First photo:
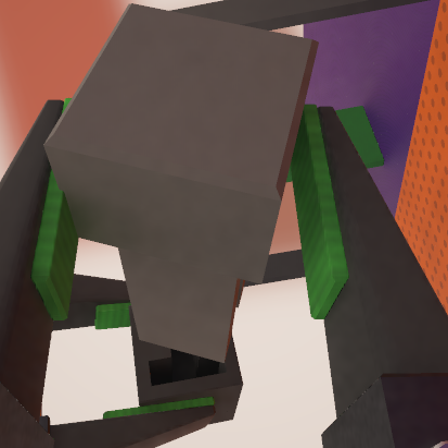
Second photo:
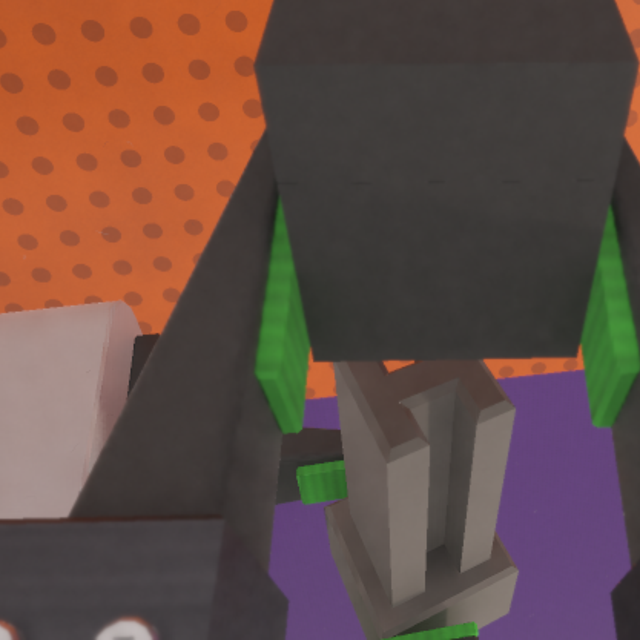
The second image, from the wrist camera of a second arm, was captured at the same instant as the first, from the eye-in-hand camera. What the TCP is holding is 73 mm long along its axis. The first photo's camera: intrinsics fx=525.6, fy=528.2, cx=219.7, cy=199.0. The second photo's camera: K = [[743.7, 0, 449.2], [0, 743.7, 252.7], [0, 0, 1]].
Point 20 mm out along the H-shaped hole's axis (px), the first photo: [183, 311]
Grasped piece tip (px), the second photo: [421, 376]

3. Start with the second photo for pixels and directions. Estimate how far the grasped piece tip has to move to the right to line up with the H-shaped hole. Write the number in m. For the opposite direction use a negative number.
0.0030

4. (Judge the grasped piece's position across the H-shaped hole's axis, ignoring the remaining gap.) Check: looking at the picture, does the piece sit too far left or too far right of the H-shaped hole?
Too far left

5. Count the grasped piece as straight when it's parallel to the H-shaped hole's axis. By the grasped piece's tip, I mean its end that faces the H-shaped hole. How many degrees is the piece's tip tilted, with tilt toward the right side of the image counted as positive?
2°

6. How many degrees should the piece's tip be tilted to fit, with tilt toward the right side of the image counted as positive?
-2°
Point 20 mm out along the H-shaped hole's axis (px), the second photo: [442, 366]
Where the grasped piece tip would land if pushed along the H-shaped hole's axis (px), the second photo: [418, 256]

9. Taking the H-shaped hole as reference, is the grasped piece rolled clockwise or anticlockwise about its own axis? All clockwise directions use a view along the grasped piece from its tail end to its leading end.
Clockwise
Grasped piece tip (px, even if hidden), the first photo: [193, 313]

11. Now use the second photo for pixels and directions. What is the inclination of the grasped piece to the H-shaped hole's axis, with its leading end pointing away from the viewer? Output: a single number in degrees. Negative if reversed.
1
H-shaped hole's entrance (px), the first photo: [183, 342]
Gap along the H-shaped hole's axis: 0.0251 m

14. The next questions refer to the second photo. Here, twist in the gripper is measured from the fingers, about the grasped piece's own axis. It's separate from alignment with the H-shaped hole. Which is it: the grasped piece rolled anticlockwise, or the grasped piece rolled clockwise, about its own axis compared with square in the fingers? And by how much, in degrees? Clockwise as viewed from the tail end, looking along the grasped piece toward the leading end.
16° clockwise

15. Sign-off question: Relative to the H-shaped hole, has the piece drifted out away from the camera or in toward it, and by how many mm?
Out away from the camera, 2.0 mm

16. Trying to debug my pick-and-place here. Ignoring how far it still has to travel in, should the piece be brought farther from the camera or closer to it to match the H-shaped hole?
Closer
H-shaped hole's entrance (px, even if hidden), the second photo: [443, 267]
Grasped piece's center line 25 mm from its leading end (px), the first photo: [193, 263]
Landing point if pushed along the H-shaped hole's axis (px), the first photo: [192, 351]
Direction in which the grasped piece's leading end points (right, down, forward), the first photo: [-0.04, 0.57, 0.82]
